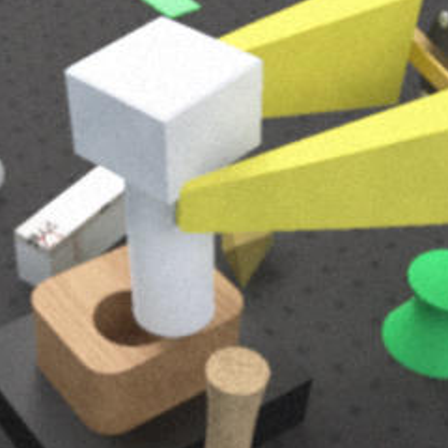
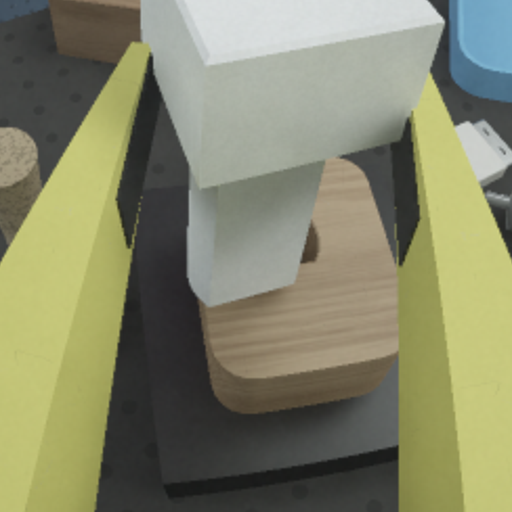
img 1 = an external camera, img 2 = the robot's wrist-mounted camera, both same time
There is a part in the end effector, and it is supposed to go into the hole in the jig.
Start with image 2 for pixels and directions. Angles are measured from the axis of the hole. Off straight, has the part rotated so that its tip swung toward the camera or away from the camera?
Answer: Toward the camera
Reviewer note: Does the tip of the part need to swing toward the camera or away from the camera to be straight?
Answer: The tip needs to swing 4° away from the camera.
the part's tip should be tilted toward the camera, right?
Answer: no
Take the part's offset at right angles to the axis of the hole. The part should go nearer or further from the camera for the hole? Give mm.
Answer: Further, 13.8 mm.
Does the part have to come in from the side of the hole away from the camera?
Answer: No
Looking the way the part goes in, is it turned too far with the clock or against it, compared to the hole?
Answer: Against it
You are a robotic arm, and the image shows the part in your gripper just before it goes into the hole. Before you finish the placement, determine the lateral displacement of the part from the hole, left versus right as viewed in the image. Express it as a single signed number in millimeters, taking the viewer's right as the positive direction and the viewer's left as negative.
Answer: -6.3 mm
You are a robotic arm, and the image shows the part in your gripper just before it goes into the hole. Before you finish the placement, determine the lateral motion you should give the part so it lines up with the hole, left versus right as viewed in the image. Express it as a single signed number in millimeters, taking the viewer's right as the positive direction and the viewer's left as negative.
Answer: +6.3 mm
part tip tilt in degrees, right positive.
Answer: -2
